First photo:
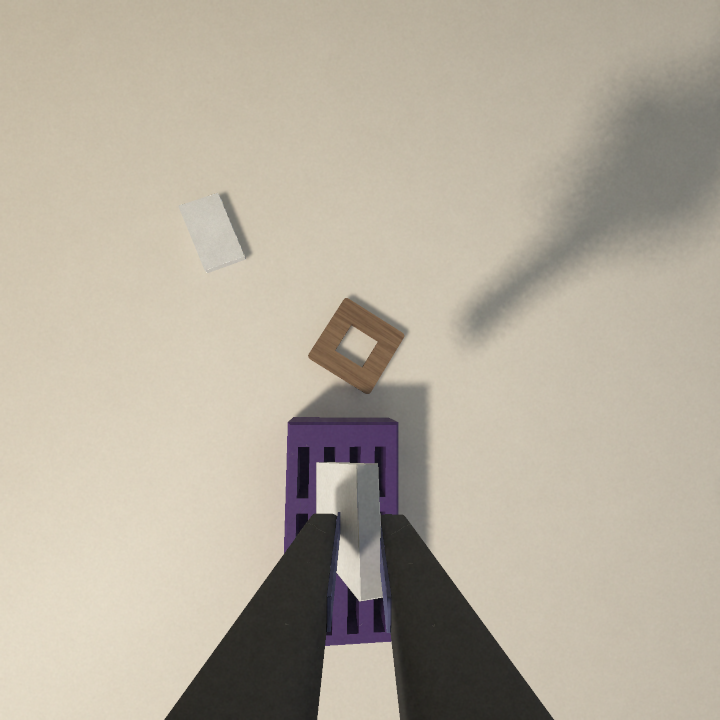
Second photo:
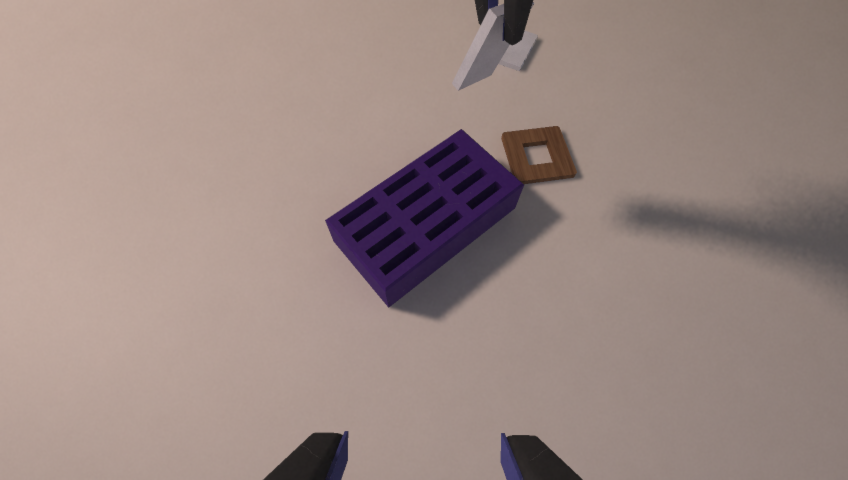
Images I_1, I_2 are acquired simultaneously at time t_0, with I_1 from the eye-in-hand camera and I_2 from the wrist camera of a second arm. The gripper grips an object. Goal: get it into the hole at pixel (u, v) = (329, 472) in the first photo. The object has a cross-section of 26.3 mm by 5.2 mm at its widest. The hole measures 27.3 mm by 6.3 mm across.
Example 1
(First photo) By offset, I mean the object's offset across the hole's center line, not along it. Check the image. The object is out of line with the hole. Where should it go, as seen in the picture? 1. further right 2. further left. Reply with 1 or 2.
1
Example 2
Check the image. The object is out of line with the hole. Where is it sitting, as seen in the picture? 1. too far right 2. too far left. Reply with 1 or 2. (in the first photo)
2
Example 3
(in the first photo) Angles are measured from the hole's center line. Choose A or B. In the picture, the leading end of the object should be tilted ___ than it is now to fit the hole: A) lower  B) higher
B
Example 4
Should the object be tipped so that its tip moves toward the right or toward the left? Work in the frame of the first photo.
Its tip should move toward the right.
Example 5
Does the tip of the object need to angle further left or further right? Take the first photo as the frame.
Further right
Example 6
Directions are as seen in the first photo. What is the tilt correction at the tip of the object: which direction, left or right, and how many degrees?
Right, 12°
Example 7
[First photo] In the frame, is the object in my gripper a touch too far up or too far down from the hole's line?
up
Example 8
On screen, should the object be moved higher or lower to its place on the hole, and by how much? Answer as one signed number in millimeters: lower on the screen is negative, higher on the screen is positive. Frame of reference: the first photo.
-7.1 mm
